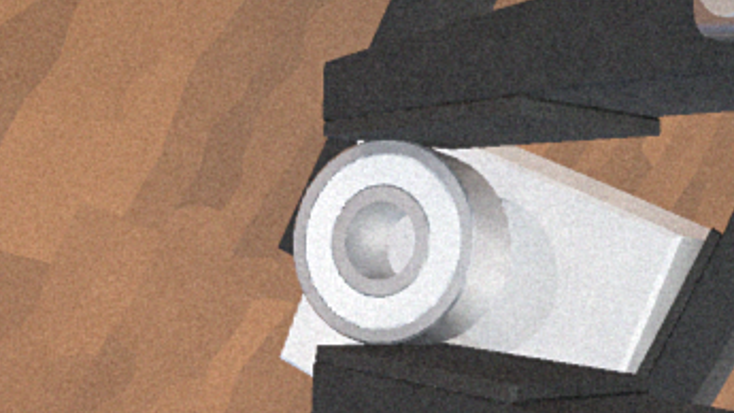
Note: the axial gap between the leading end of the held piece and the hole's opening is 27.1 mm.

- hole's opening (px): x=482, y=276
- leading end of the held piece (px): x=420, y=248
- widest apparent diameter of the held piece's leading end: 193 px
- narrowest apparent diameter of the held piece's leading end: 172 px
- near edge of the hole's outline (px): x=557, y=280
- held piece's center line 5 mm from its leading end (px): x=399, y=244
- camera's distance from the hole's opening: 14.6 cm
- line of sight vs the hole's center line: 25 degrees
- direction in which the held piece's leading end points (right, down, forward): [0.57, 0.04, 0.82]
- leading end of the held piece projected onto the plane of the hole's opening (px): x=516, y=254
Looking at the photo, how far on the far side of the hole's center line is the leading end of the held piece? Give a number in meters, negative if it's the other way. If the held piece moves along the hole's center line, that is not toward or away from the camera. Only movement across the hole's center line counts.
-0.005
